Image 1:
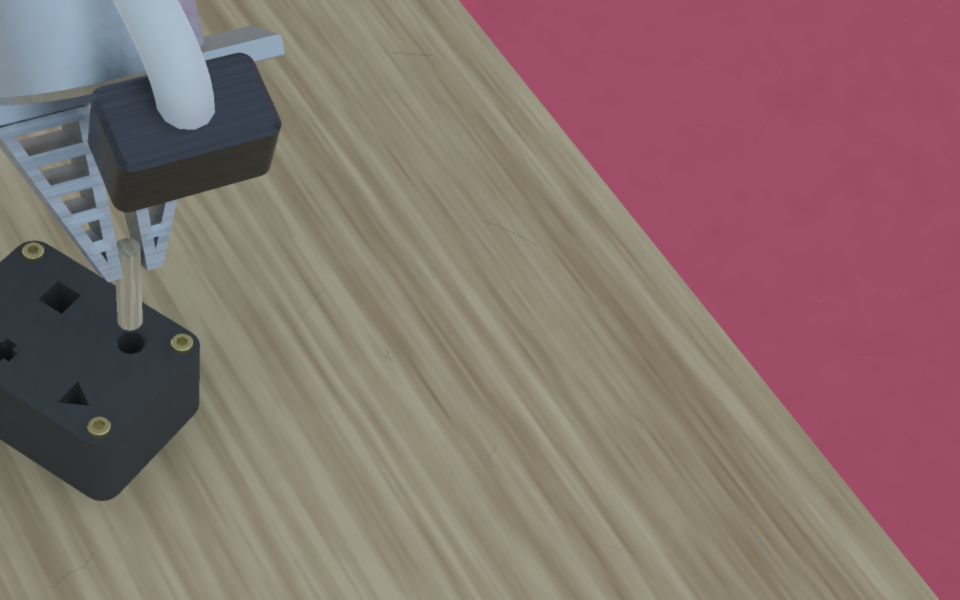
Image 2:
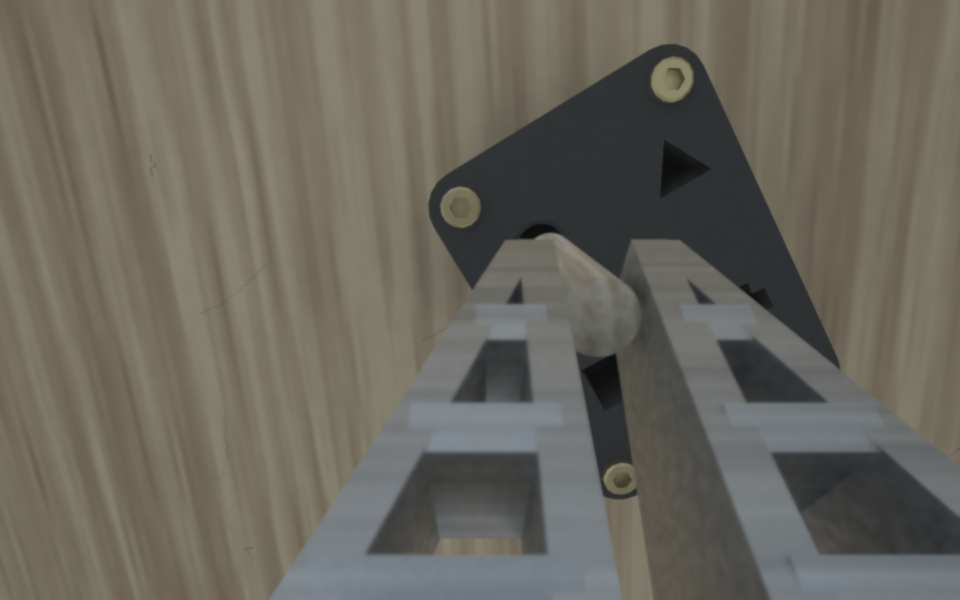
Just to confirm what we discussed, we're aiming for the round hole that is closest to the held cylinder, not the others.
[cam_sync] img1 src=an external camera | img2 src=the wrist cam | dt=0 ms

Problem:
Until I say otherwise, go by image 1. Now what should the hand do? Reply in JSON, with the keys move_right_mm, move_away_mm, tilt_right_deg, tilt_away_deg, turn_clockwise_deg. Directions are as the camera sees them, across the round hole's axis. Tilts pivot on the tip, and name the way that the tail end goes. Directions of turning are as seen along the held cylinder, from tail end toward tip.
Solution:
{"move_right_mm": 0.0, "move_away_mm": 0.2, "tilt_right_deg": 0, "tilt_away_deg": 0, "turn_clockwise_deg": 0}
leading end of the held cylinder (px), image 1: [130, 320]
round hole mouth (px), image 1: [130, 341]
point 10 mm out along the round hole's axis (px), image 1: [130, 320]
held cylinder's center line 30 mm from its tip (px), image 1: [127, 253]
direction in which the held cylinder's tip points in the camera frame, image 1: [-0.13, 0.62, 0.77]
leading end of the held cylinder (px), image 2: [549, 257]
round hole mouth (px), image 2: [541, 248]
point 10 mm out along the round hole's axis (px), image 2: [549, 258]
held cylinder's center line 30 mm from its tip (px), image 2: [593, 310]
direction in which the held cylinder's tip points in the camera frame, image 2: [0.00, -0.24, 0.97]
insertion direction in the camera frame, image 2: [0.00, -0.24, 0.97]
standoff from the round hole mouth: 10.1 mm
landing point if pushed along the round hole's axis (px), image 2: [541, 247]
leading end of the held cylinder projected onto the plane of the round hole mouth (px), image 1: [130, 341]

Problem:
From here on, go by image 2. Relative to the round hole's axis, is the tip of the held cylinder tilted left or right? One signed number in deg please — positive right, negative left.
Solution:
0

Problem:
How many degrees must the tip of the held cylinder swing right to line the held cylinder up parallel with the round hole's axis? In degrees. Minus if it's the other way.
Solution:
0

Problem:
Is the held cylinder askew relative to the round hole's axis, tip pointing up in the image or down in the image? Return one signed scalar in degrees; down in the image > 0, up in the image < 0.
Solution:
0
